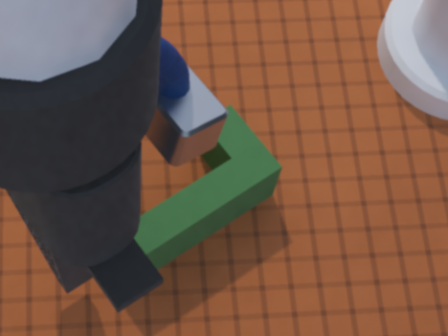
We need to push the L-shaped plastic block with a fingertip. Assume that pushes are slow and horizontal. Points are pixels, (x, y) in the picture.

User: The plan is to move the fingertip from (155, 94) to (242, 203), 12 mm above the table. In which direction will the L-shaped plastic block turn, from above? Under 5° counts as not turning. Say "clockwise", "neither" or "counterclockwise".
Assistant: clockwise
